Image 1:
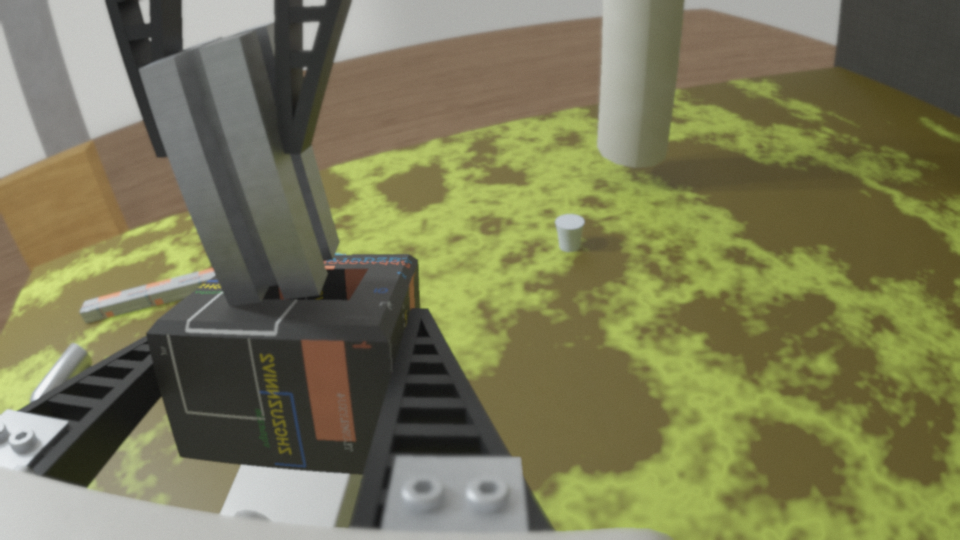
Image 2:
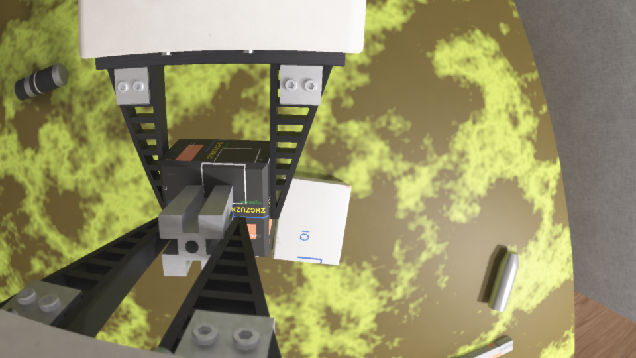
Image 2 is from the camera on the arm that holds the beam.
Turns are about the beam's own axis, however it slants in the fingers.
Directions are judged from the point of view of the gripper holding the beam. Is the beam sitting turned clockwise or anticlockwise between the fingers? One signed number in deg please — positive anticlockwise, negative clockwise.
1

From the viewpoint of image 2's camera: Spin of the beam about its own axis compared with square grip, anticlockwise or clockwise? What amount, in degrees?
Anticlockwise, 1°

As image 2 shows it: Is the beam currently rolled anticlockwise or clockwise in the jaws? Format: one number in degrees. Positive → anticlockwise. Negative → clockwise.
1
